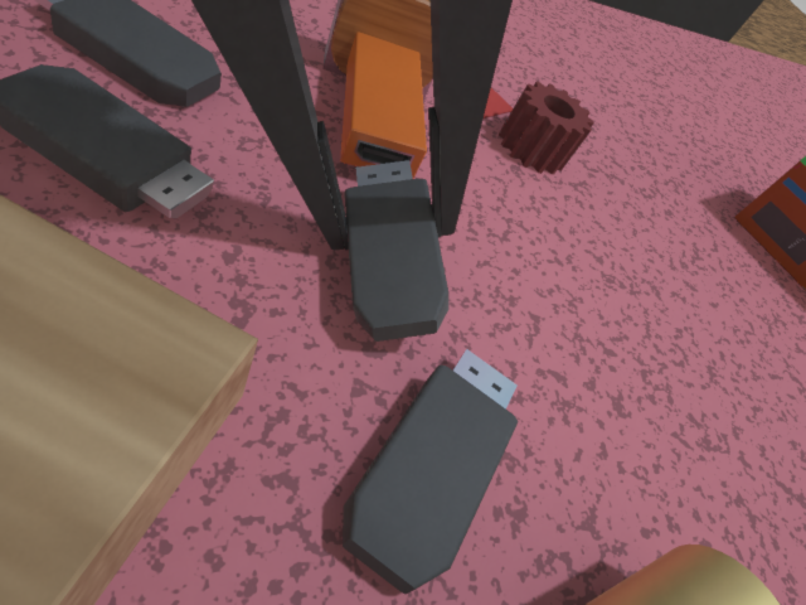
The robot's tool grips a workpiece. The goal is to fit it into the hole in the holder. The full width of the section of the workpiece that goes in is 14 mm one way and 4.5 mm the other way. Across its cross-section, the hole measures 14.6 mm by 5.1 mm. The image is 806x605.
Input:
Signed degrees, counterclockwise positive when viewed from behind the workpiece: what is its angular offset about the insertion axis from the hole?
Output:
+24

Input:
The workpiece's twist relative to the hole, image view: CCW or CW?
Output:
CCW

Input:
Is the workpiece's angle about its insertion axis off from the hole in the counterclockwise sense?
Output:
Yes.

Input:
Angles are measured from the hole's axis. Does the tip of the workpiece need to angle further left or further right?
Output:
Further right

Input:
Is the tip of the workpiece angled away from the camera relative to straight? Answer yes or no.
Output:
no

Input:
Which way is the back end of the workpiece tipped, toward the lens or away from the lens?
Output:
Away from the lens

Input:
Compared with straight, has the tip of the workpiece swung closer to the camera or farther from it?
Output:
closer
